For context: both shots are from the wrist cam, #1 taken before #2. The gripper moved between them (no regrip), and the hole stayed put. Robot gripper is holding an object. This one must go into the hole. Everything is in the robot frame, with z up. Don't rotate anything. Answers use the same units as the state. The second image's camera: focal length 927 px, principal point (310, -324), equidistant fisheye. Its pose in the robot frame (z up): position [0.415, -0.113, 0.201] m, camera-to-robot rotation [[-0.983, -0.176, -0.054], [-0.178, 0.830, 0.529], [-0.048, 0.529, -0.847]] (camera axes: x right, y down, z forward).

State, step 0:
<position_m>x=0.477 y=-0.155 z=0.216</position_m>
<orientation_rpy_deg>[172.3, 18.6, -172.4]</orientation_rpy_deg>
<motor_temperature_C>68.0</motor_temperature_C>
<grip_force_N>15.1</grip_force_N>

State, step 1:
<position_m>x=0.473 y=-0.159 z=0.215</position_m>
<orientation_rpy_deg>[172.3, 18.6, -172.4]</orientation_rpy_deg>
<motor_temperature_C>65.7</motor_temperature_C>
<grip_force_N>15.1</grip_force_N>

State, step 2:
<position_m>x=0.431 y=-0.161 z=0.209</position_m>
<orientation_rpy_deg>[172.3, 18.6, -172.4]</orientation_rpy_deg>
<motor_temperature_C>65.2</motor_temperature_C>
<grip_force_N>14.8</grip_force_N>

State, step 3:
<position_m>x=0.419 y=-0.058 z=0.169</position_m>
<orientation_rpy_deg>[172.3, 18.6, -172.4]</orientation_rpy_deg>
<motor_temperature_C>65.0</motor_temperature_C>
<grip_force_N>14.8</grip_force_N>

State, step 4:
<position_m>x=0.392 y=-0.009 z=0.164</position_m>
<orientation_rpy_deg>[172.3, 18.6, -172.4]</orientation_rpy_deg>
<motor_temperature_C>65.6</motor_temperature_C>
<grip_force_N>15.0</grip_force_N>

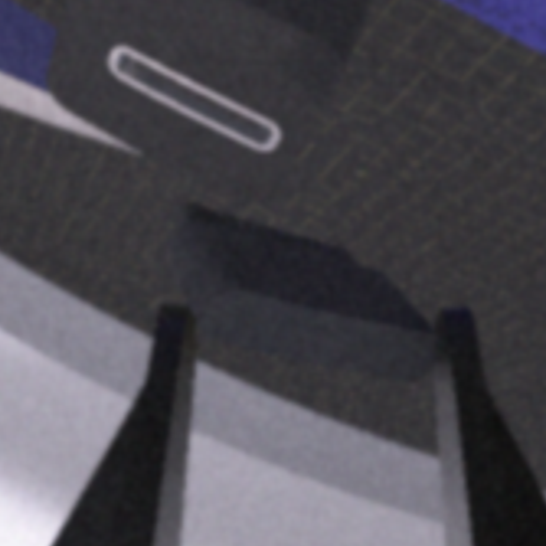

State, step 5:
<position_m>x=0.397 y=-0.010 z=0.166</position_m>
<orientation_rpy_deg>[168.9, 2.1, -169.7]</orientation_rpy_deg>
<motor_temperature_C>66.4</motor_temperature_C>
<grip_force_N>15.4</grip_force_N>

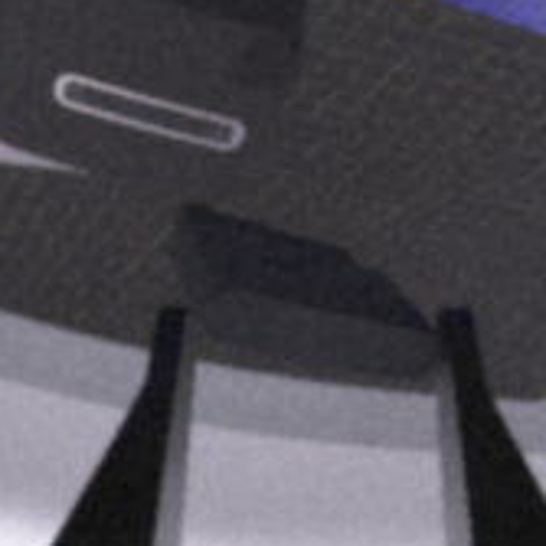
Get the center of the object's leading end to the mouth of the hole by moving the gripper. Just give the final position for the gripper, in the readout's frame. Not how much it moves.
x=0.414 y=-0.010 z=0.149

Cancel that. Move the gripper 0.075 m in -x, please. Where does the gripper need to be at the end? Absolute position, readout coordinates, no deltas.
x=0.322 y=-0.010 z=0.166

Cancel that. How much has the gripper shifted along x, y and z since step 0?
x=-0.080 y=0.145 z=-0.050
